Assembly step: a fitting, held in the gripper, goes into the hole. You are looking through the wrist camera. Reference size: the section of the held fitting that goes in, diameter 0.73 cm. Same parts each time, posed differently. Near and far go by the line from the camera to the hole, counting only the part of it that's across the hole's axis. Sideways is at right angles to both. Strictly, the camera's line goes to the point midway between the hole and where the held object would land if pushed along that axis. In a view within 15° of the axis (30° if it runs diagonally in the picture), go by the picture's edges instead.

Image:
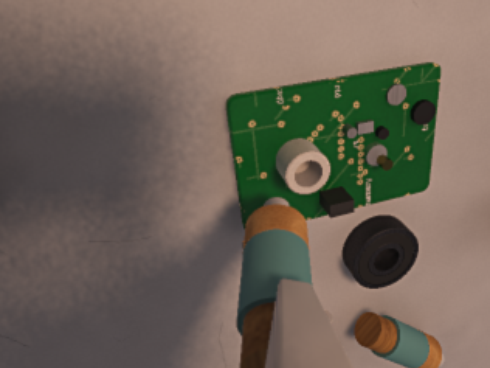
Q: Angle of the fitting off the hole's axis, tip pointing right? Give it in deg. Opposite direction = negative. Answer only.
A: 17
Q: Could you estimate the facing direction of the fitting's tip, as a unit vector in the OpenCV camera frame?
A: [-0.02, -0.53, 0.85]

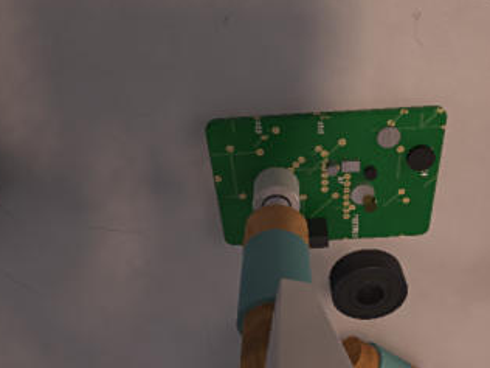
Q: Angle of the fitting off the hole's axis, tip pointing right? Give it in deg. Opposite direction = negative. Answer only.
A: 0
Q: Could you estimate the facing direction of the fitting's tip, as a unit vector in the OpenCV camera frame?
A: [-0.02, -0.53, 0.85]

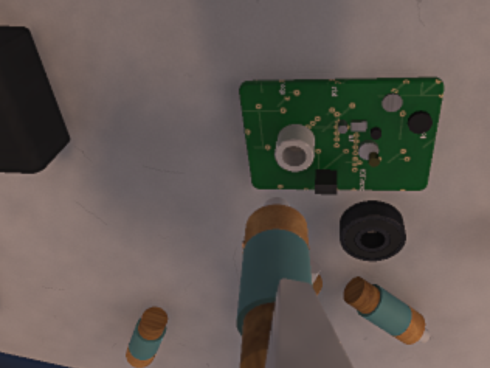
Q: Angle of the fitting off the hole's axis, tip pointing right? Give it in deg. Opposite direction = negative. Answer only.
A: -6
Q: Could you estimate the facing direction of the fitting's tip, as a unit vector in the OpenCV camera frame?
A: [-0.02, -0.53, 0.85]
